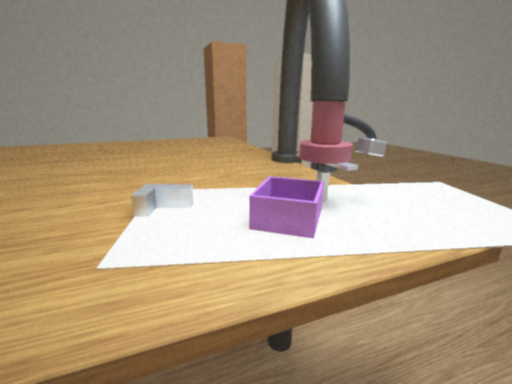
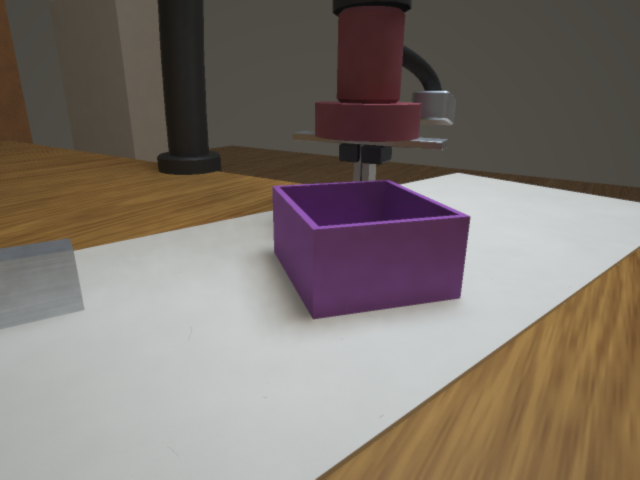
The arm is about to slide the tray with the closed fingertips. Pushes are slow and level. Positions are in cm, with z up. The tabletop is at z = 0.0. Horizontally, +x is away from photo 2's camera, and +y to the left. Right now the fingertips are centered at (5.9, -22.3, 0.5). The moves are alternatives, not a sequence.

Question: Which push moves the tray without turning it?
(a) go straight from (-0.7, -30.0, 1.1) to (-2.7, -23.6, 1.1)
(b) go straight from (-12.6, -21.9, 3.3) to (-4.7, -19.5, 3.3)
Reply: (a)

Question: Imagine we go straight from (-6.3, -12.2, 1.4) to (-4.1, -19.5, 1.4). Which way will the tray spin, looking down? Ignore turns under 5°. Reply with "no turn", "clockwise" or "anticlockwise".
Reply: no turn

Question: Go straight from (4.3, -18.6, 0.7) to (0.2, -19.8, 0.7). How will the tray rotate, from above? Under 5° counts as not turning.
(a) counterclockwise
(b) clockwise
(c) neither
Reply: c

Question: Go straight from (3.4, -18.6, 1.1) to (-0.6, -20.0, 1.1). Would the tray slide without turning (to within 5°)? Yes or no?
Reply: Yes

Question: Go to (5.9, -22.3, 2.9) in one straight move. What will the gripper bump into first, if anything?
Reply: Nothing

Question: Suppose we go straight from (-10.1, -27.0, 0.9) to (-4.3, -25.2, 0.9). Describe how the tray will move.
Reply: It slides, and turns counterclockwise by about 20° (seen from above).

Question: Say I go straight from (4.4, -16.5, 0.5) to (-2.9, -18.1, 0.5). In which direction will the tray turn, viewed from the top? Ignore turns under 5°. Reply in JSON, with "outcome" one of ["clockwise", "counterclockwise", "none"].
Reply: {"outcome": "counterclockwise"}

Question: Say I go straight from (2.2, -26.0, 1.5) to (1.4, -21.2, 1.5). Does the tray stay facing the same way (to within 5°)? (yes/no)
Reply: no

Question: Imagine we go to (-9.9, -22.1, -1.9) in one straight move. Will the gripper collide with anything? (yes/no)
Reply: yes

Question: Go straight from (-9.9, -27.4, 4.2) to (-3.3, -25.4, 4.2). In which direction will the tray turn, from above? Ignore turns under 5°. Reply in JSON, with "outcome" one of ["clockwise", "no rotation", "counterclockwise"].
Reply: {"outcome": "counterclockwise"}

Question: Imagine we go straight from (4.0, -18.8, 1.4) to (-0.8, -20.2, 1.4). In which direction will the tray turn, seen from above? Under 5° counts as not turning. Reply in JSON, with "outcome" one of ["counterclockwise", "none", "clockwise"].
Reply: {"outcome": "none"}

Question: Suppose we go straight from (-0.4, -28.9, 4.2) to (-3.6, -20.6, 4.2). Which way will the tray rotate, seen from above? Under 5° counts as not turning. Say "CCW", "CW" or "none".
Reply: none

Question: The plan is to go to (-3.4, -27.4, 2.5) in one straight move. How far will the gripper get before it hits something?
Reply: About 2.5 cm
